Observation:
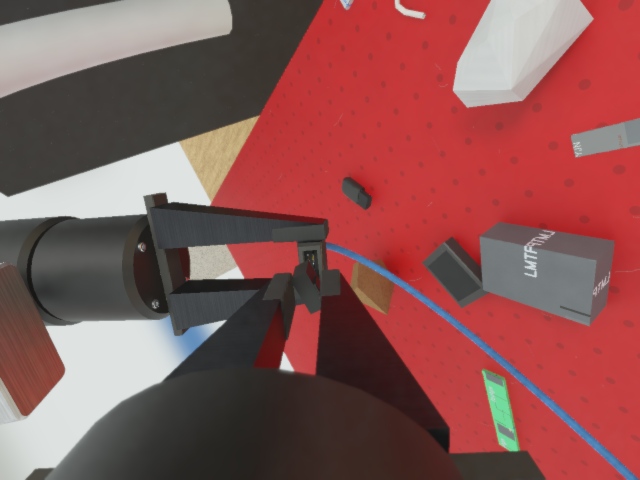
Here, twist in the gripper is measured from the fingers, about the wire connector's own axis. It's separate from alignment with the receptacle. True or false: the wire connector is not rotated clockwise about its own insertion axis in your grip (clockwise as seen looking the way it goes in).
True

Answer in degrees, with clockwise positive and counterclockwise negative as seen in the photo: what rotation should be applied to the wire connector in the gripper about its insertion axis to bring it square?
+23°

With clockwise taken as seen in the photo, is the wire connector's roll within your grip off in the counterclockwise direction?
Yes

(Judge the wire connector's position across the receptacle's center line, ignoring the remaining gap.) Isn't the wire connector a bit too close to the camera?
No

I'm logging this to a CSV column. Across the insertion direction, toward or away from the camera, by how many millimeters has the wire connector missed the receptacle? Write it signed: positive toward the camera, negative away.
-2.0

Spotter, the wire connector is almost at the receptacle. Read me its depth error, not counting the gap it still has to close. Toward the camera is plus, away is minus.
-2.0 mm

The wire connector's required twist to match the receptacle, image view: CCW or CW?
CW
